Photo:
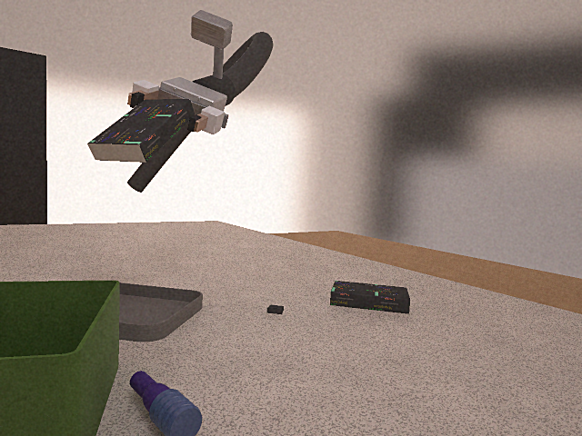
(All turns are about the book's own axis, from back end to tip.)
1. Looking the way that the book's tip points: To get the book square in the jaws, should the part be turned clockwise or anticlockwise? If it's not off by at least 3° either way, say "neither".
anticlockwise

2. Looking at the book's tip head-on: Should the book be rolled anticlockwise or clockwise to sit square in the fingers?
clockwise
